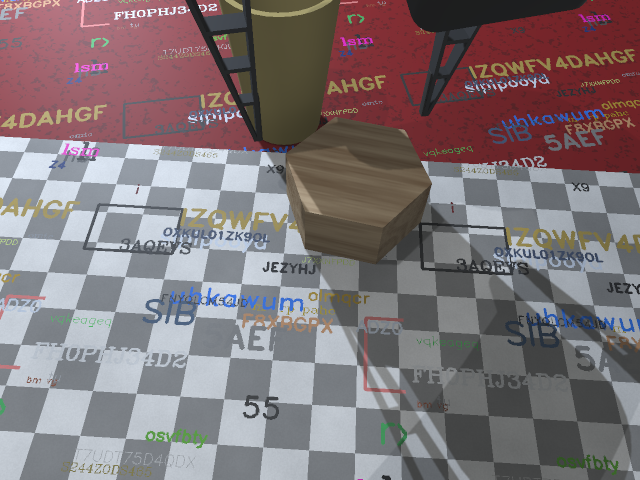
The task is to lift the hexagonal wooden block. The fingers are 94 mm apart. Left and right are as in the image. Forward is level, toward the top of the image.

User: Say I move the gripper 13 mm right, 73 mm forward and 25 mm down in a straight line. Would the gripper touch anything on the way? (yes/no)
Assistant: yes
